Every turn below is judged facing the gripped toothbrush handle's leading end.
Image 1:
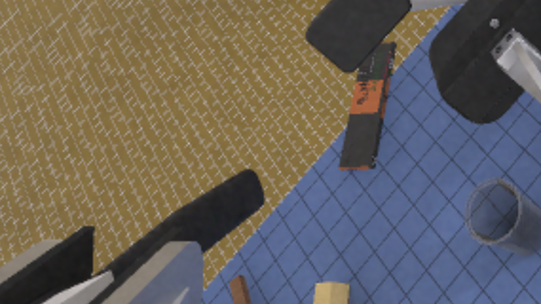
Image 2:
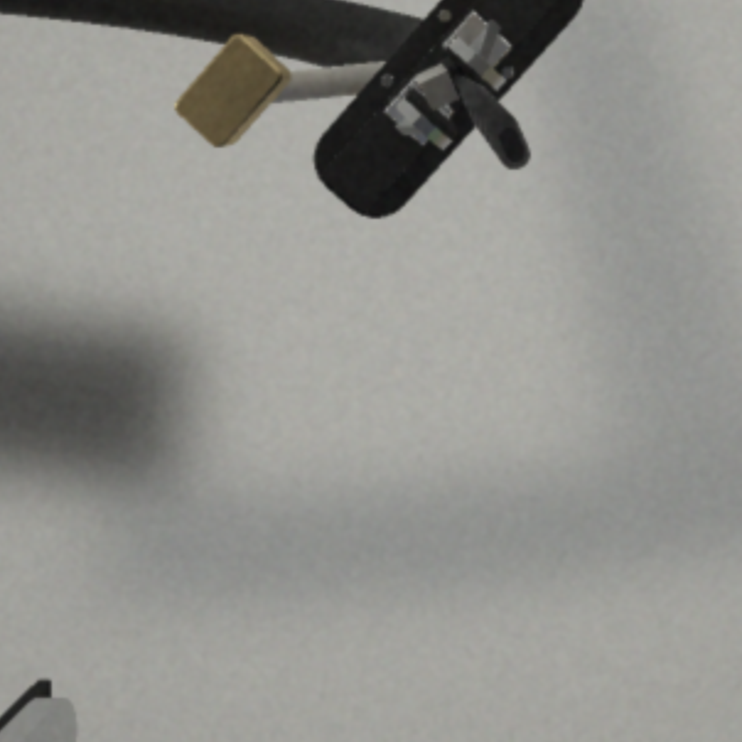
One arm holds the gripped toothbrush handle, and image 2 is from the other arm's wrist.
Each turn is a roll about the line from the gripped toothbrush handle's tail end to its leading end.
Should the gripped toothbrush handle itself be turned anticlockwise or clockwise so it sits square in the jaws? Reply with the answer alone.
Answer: anticlockwise

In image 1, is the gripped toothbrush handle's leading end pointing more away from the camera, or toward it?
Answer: away
